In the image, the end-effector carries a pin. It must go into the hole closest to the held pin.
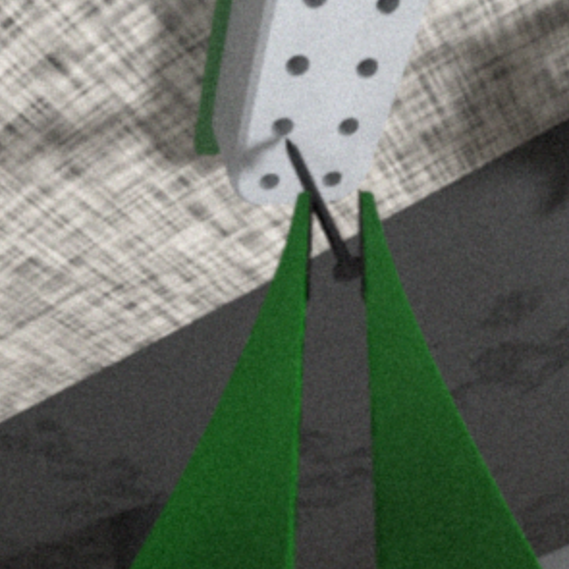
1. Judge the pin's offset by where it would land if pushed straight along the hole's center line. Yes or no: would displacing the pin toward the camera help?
Yes

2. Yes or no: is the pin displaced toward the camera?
No

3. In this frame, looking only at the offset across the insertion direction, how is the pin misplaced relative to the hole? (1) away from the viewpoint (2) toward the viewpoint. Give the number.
1
